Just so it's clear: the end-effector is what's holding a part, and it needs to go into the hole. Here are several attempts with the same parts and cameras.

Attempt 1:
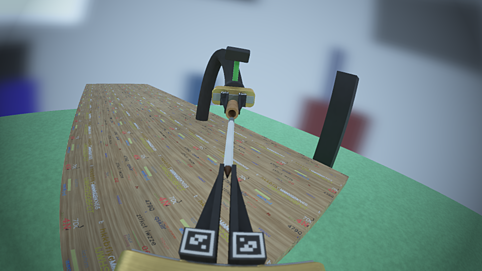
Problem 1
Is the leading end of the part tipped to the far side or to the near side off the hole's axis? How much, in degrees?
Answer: 0°
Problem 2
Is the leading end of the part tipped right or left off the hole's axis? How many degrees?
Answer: 0°
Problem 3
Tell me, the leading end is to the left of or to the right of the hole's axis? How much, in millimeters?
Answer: 0.0 mm
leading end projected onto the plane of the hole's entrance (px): [232, 113]

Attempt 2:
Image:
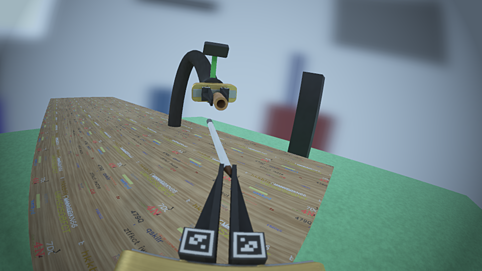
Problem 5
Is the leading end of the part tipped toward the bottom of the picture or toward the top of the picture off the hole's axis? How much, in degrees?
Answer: up, 3°
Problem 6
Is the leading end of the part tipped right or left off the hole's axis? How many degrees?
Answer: left, 3°
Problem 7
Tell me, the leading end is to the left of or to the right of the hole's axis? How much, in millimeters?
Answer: left, 20.3 mm
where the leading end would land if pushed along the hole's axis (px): [208, 119]
